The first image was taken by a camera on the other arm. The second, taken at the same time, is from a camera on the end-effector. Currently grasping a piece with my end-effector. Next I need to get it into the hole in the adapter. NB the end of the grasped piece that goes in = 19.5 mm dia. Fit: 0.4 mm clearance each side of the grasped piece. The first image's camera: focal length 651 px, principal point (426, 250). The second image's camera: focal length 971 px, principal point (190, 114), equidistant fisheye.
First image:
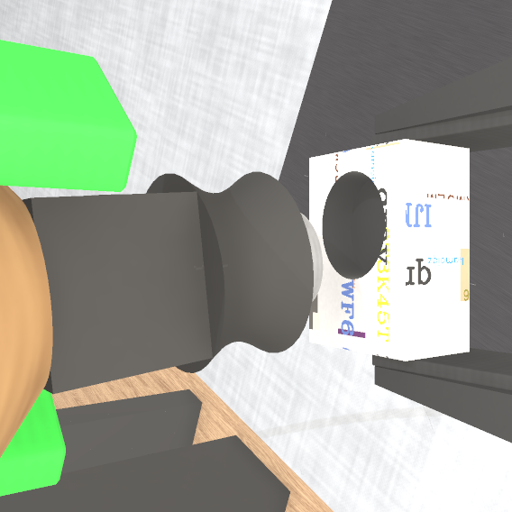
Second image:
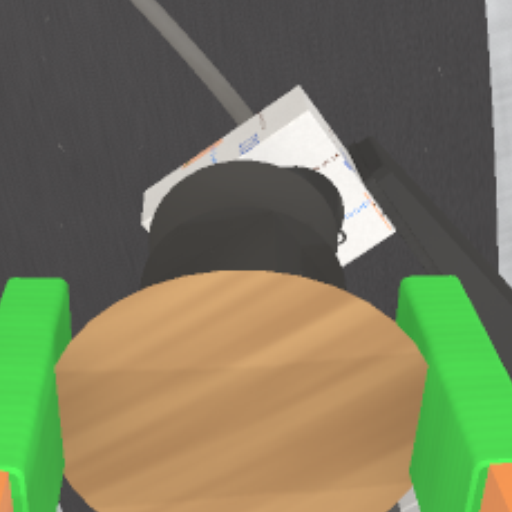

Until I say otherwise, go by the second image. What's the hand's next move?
Tilt the piece's rear end 4° right and 5° closer to the camera, pivoting on its tip. Move the piece 9 mm right and 4 mm farther from the camera. Then slide it straight in.
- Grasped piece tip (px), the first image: (293, 259)
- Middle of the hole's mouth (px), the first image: (351, 225)
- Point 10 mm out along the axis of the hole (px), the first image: (305, 223)
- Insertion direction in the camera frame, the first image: [0.74, 0.00, 0.67]
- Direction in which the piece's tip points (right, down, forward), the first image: [0.71, -0.10, 0.70]
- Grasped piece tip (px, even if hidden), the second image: (243, 224)
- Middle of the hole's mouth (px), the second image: (291, 216)
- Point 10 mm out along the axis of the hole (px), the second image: (296, 239)
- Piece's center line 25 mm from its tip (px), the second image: (242, 305)
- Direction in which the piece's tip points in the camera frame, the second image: [0.05, -0.40, 0.91]
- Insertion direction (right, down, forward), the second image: [0.00, -0.32, 0.95]
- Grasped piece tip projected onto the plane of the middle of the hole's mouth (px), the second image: (241, 206)
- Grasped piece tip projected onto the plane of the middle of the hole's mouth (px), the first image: (330, 258)
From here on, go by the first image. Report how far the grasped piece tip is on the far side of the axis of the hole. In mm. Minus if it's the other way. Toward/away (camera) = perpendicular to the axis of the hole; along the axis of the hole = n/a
7
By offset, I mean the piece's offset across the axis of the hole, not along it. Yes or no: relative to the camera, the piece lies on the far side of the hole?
Yes
